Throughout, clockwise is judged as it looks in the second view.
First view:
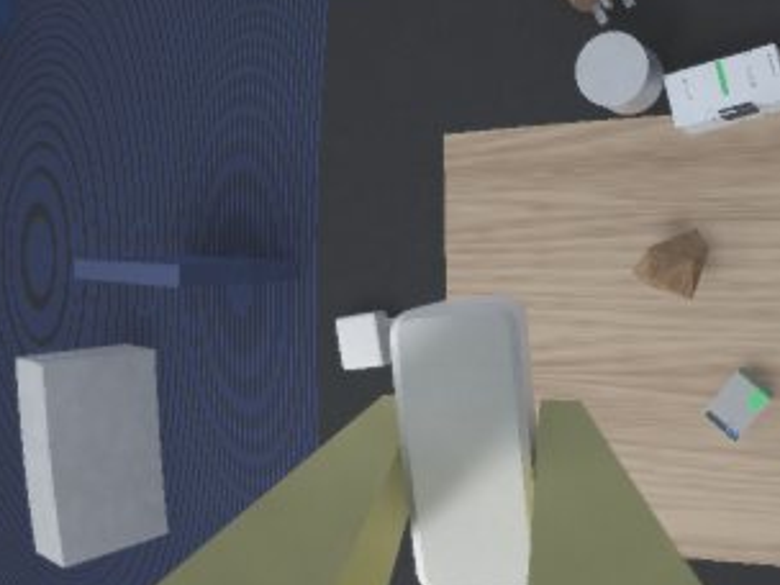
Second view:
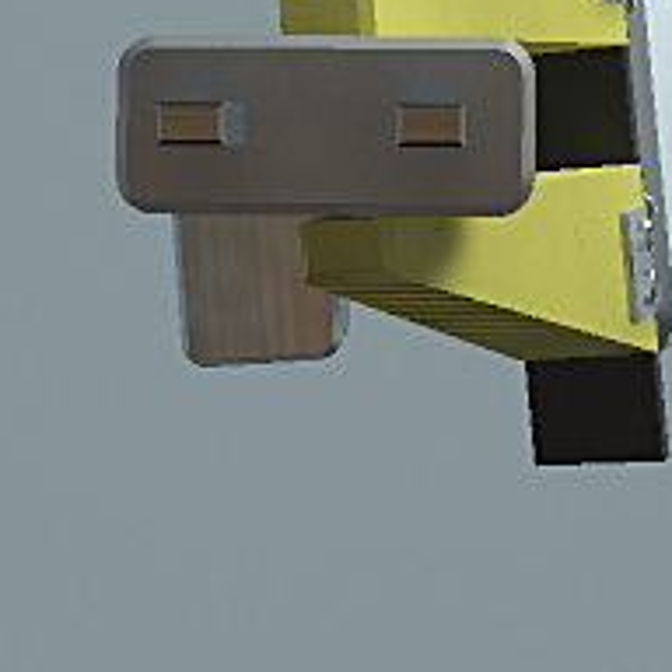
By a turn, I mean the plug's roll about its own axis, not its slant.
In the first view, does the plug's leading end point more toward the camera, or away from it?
Away

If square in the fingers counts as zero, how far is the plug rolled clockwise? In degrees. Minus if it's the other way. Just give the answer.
6
